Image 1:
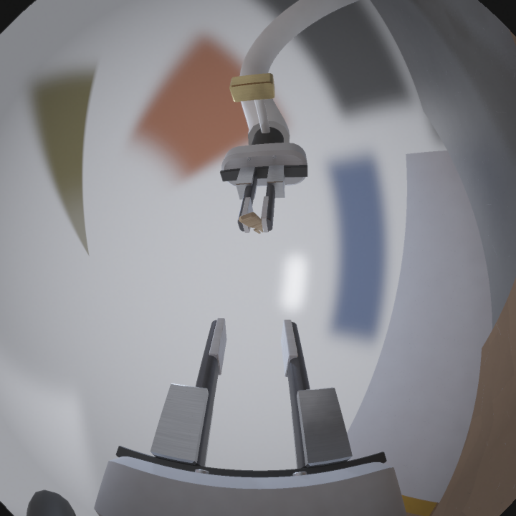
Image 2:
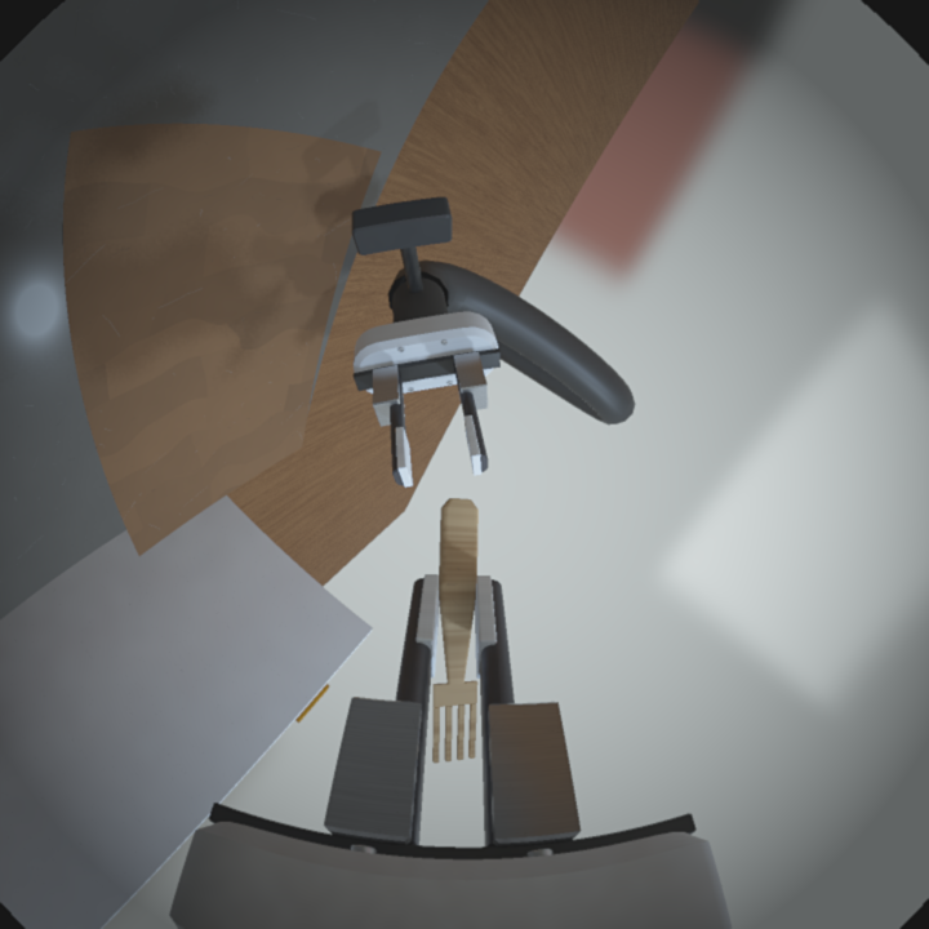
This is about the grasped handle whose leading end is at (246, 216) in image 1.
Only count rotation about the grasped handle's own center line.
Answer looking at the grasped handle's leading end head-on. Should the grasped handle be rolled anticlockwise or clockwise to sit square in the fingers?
clockwise
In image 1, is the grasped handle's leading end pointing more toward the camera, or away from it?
toward
